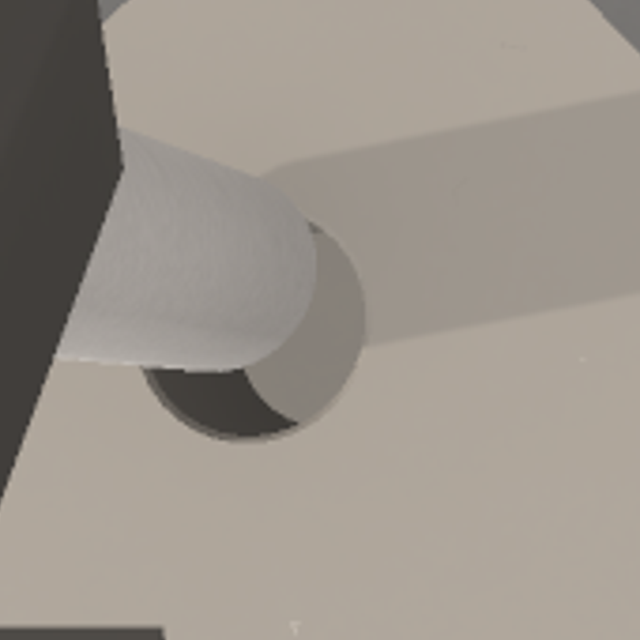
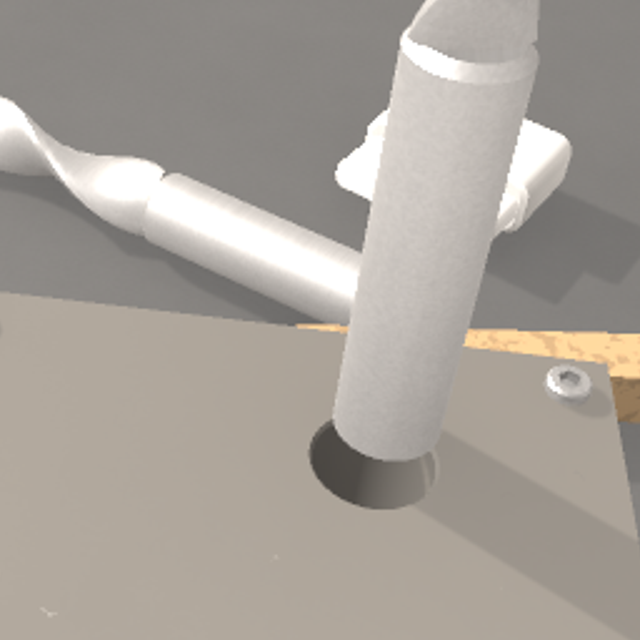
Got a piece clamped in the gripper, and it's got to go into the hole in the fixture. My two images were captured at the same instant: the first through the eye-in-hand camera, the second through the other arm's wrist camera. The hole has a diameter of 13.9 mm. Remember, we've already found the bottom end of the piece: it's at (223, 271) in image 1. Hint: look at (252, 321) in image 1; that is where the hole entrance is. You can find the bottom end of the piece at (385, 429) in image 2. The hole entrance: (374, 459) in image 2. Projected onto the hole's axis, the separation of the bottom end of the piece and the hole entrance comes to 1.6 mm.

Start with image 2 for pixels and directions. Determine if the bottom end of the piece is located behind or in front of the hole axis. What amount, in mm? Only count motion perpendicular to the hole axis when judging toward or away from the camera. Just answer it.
3.3 mm behind
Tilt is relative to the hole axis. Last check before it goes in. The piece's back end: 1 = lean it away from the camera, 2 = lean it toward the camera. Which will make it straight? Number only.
2
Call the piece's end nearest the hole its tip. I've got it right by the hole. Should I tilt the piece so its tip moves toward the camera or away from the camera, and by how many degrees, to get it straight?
Tip away from the camera, 2°
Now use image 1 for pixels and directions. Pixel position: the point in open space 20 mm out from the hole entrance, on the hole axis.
(173, 314)
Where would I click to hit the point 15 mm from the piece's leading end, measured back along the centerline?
(155, 256)
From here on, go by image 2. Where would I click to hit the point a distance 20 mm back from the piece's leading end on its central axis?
(416, 289)
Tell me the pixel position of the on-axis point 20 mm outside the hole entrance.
(406, 326)
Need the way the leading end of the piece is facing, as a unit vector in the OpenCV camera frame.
[-0.07, 0.73, 0.68]
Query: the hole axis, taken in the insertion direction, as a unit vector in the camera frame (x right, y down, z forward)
[-0.07, 0.71, 0.70]
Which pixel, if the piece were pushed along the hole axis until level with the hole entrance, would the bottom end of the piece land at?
(382, 439)
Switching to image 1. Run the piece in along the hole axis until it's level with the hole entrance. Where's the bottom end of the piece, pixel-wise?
(229, 272)
